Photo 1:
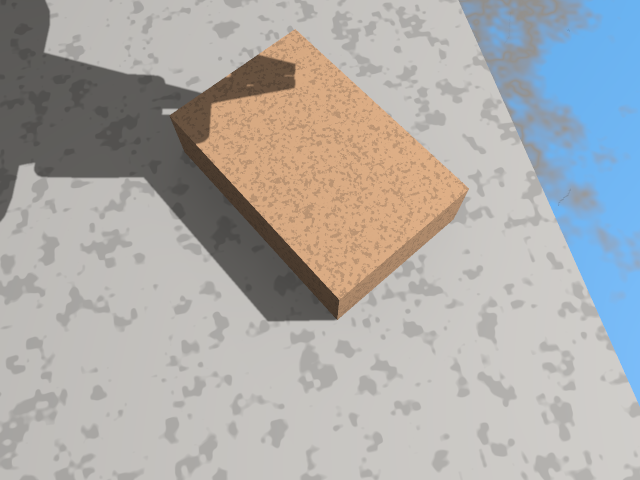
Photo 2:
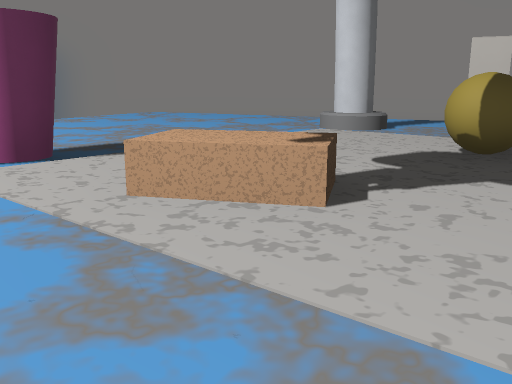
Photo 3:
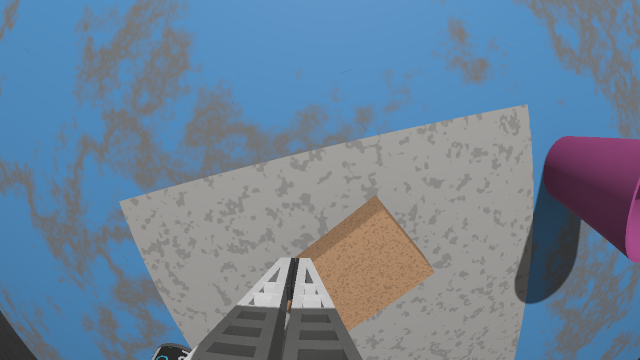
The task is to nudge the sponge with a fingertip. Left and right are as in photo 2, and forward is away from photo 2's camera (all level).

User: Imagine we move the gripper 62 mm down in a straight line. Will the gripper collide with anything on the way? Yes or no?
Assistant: No
